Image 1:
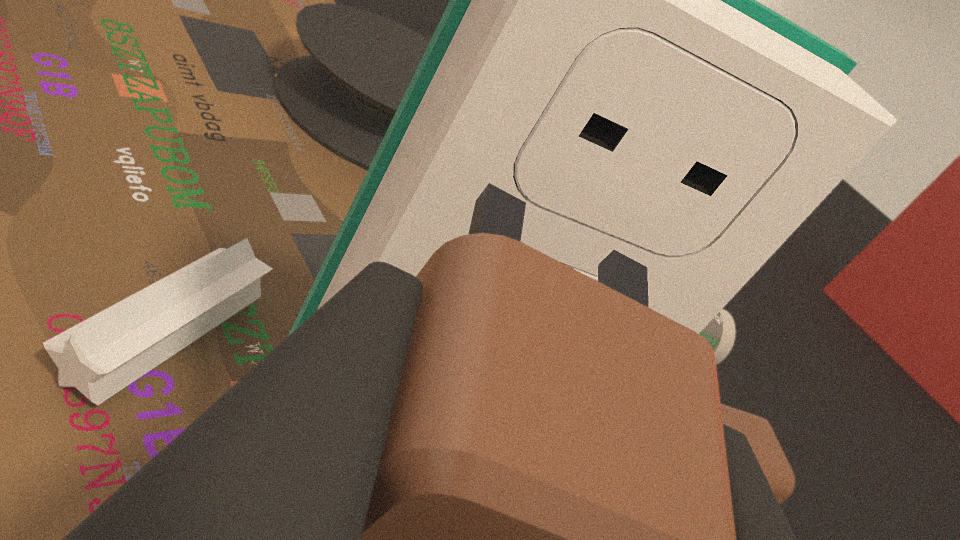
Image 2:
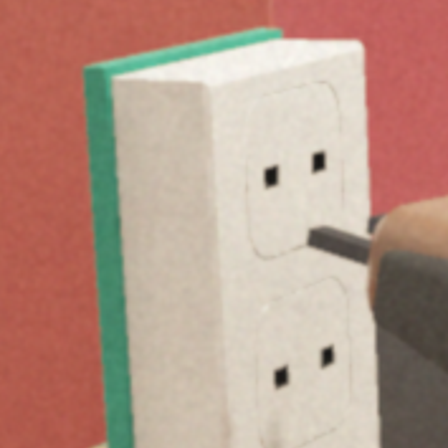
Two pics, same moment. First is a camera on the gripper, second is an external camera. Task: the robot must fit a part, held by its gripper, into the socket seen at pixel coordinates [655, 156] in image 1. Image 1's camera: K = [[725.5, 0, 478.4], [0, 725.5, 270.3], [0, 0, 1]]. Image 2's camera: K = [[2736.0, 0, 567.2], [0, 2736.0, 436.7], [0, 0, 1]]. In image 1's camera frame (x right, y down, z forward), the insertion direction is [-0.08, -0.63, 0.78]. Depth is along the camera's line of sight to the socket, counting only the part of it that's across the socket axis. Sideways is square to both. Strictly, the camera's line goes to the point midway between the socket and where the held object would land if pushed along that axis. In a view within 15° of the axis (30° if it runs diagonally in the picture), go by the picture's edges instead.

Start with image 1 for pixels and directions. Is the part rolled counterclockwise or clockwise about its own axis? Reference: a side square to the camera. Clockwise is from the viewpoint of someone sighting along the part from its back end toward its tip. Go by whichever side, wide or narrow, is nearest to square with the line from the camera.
Clockwise
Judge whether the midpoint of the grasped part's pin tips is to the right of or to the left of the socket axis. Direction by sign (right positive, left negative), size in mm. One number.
-18.1
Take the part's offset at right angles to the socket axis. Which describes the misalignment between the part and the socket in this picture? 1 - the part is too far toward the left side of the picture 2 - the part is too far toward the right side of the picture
1
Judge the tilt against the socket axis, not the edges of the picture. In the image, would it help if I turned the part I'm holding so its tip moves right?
No
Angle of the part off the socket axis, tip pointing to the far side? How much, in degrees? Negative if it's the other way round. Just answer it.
0
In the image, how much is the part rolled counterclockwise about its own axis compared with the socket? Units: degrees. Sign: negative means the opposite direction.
-2
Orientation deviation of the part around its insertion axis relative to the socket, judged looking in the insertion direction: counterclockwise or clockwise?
clockwise
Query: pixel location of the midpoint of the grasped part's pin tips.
(563, 232)
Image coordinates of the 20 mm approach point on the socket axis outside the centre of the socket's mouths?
(690, 222)
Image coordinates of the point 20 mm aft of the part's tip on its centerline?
(555, 332)
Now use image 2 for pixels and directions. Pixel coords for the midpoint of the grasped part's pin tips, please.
(344, 228)
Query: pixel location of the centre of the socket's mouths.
(295, 169)
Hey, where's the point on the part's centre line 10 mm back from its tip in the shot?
(382, 241)
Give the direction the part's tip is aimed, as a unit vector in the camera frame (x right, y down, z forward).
[-0.84, -0.30, 0.45]
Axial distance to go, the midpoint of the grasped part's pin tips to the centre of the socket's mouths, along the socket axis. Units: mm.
20.8 mm
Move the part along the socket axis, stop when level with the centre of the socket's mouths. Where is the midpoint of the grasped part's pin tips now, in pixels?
(259, 224)
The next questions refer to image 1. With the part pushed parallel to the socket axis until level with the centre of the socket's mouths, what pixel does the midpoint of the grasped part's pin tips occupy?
(543, 162)
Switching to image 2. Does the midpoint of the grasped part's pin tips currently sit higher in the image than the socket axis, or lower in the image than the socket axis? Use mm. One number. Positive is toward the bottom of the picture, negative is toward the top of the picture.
12.4
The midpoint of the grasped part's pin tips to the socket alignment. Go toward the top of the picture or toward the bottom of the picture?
Up
